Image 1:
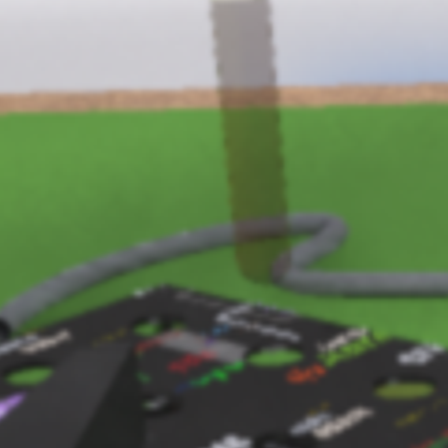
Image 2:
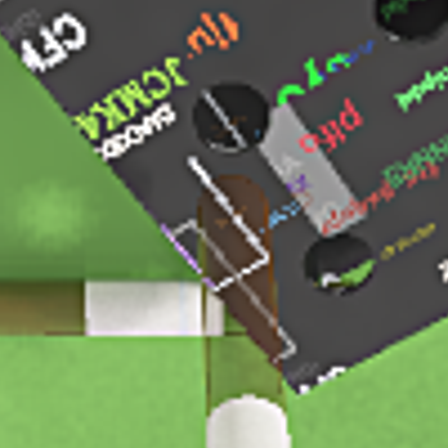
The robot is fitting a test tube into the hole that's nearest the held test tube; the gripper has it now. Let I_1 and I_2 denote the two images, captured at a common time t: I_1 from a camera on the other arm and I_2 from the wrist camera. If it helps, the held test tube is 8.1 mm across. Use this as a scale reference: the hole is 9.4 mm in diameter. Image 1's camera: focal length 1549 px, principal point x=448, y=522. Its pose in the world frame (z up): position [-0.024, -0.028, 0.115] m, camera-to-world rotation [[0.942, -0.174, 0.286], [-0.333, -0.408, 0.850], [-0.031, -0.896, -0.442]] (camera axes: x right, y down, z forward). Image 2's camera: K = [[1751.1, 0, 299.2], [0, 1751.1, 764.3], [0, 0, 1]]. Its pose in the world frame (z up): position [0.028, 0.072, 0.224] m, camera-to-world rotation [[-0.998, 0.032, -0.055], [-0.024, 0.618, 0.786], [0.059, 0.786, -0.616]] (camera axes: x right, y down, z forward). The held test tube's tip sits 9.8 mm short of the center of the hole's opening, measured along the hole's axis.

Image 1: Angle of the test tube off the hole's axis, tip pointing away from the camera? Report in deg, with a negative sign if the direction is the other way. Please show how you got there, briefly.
If it were straight, the test tube would be seen about 73° from end-on
It's seen about 74° from end-on
Its tail end leans 74 - 73 = 1° farther from the camera, so its tip points closer to the camera
Answer: -1
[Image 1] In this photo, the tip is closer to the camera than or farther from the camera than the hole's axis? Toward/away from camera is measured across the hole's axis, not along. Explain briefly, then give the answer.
Image 1: tip at x=266, y=283, hole at x=274, y=352
Image 2: tip at x=231, y=190, hole at x=231, y=118
Let g be the gap along the axis, d the offset away from image 1's camera, and s the offset to the right in image 1
s ≈ -0.3 mm
In image 1 it looks 10.3 mm out along the axis: 0.94 g + 0.34 d = 10.3
In image 2 it looks 7.8 mm out along the axis: 0.53 g + 0.82 d - 0.22 s = 7.8
Solving: g = 9.8 mm, d = 3.1 mm
Answer: Farther
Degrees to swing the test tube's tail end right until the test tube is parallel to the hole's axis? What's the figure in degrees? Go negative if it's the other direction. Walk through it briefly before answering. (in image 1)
Tip at x=266, y=283
30 mm back along its center line: x=246, y=74
If it were straight, that would be at x=248, y=75
The difference has a component of 1.4 px left
At about 7.22 px/mm, that's 1.4 / 7.22 = 0.2 mm
Its tail end leans asin(0.2 / 30) = 0° that way
Answer: 0
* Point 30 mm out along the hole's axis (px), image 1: x=256, y=150
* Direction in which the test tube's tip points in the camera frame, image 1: [0.04, 0.90, 0.43]
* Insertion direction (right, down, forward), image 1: [0.03, 0.90, 0.44]
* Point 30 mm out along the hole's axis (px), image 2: x=241, y=275
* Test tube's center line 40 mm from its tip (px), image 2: x=246, y=425
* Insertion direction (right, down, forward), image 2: [-0.06, -0.79, 0.62]
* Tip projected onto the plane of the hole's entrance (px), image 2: x=228, y=142
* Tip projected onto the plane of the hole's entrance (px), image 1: x=271, y=346
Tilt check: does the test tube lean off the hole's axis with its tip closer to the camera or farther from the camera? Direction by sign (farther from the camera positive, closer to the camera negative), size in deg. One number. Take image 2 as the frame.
-1
